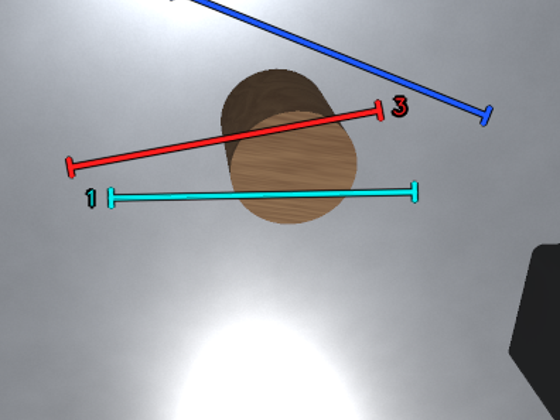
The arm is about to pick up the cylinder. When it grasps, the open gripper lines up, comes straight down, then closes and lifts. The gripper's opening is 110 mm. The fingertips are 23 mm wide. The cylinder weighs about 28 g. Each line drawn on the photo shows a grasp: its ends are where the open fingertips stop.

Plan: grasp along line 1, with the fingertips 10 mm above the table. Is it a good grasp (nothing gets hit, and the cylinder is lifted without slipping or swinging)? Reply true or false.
false
